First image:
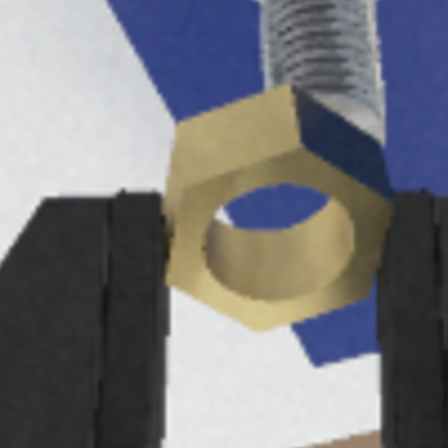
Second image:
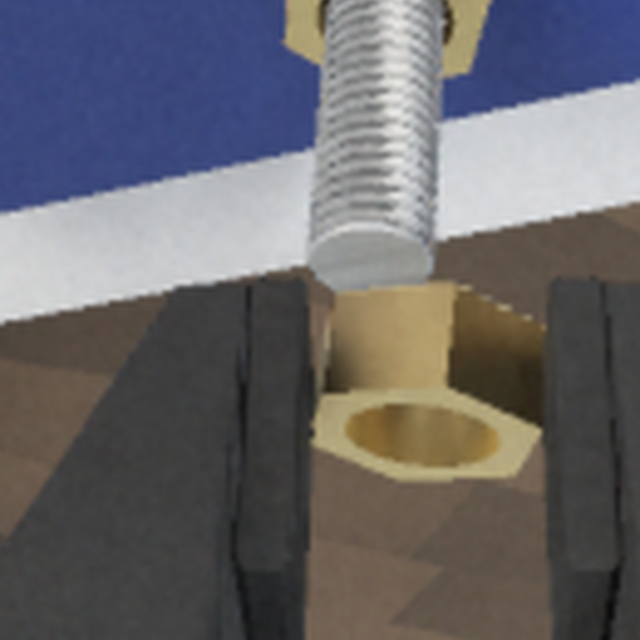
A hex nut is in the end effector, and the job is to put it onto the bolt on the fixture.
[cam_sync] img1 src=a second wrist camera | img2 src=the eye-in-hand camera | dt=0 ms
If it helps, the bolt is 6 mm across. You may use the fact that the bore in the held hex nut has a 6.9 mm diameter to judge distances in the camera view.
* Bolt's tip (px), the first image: [327, 138]
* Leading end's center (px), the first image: [268, 175]
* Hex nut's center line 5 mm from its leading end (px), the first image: [278, 243]
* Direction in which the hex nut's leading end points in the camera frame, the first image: [-0.10, -0.66, 0.74]
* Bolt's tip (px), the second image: [370, 264]
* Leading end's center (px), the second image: [433, 333]
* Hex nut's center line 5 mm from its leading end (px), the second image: [422, 434]
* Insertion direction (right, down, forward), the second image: [0.03, -0.84, 0.54]
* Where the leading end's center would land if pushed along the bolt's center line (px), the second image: [435, 276]
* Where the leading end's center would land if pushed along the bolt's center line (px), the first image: [266, 128]
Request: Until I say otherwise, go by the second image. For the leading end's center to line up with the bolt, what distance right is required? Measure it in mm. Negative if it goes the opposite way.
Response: -3.0
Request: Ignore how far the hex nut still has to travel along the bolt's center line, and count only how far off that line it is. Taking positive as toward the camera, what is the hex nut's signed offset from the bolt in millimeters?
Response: -0.7 mm
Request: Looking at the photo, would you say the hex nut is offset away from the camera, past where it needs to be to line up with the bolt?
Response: Yes
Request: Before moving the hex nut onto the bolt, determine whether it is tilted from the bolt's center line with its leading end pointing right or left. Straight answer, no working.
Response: Right
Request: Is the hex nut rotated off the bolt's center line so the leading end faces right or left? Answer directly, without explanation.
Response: Right
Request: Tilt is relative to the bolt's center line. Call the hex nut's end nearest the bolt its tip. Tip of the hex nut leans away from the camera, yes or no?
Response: No
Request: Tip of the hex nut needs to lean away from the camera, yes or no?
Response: Yes
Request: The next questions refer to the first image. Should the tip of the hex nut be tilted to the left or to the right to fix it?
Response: The tip should be tilted to the right.
